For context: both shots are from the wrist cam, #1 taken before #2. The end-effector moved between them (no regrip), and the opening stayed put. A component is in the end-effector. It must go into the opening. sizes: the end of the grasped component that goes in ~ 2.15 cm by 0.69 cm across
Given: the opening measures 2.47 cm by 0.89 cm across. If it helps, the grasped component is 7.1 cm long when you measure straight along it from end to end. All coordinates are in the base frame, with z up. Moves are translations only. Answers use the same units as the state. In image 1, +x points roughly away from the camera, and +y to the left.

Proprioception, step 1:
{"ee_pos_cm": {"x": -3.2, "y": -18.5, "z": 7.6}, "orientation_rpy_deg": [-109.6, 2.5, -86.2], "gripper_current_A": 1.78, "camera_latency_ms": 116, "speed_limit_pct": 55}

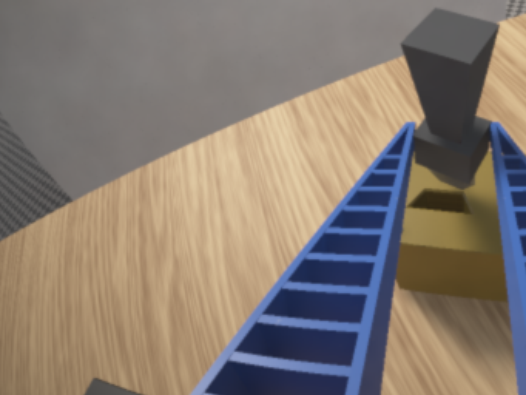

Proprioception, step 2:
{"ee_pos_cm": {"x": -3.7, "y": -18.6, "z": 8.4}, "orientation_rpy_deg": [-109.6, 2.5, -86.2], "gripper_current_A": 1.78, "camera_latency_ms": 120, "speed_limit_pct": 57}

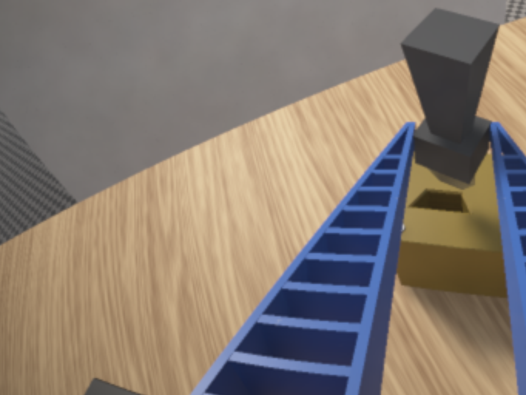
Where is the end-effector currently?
{"x": -3.7, "y": -18.6, "z": 8.4}

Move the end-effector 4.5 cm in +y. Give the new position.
{"x": -3.7, "y": -14.1, "z": 8.4}
